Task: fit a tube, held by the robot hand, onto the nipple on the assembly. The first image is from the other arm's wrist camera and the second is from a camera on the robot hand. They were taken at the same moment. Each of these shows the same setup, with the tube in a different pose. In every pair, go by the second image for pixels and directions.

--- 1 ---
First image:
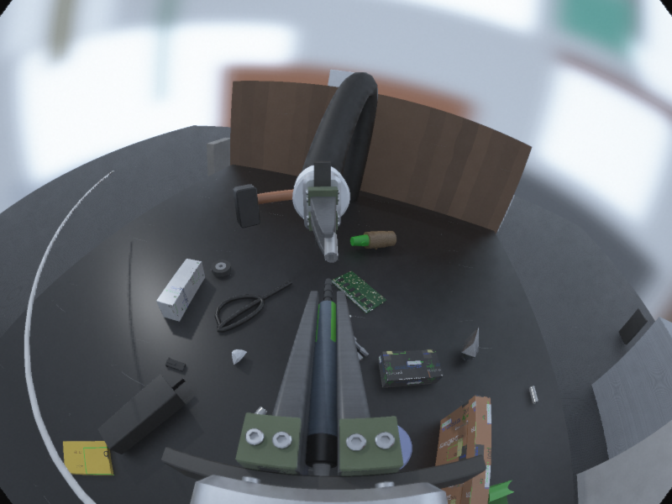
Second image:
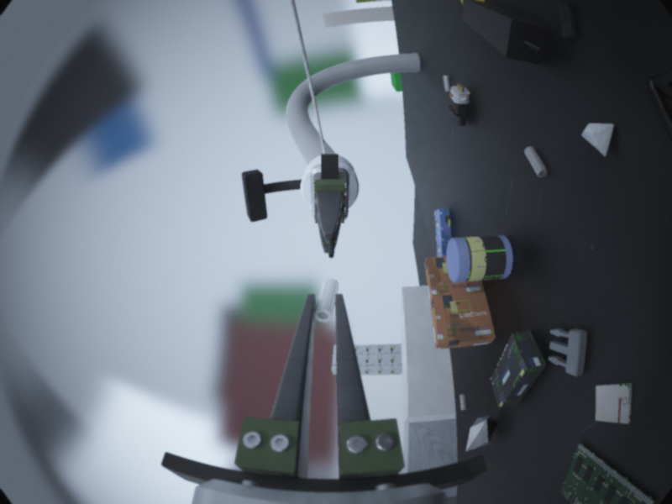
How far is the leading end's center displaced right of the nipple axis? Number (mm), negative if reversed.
0
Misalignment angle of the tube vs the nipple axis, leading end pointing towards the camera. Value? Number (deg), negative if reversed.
-1.7
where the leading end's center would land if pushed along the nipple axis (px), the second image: (331, 257)

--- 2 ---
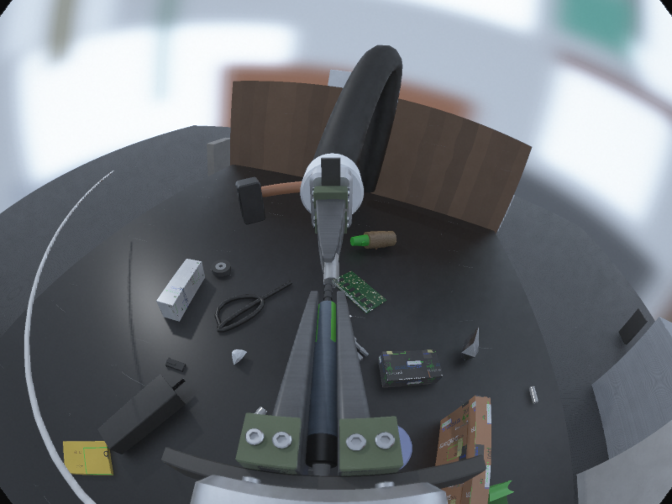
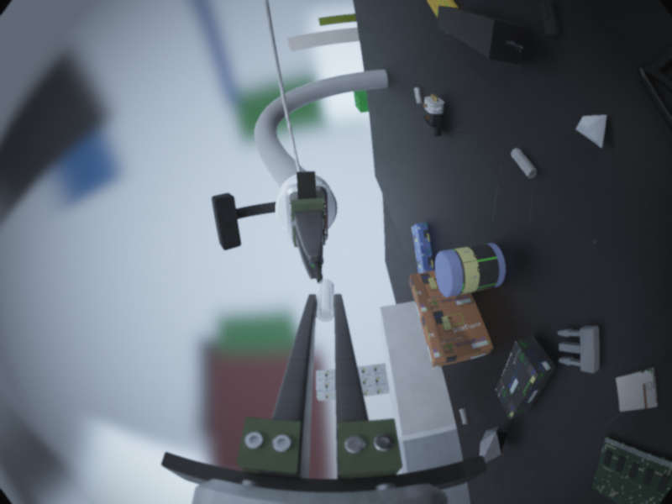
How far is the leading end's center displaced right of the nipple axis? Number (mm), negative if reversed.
+3
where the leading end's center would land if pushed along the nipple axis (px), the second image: (325, 283)

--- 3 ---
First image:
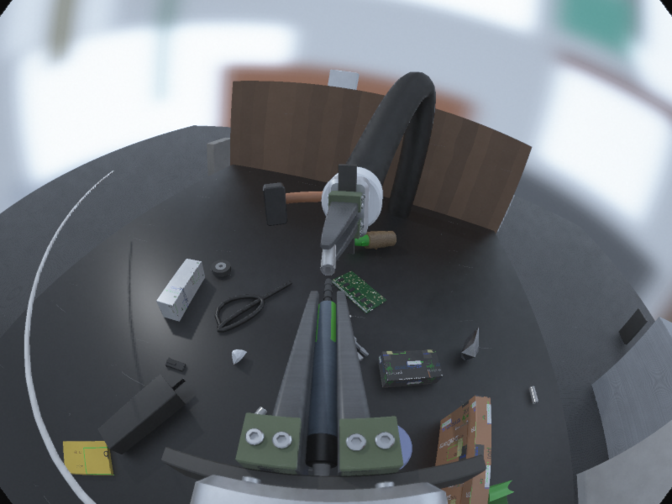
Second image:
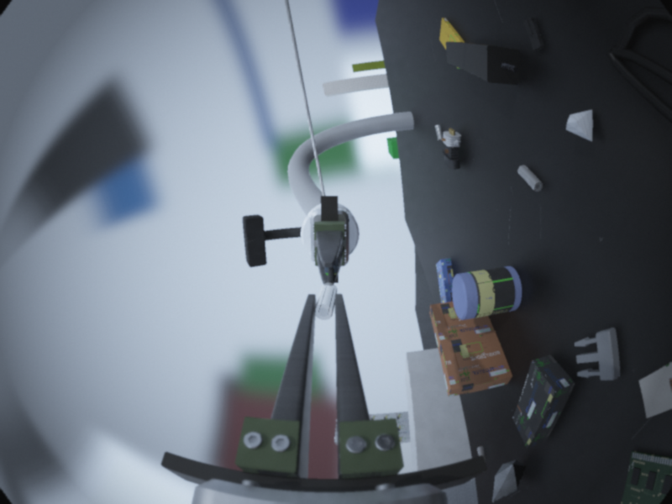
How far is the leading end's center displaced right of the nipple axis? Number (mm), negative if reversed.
-1
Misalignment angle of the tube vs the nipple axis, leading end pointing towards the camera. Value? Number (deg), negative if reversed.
+1.3
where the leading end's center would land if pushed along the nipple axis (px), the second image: (329, 282)
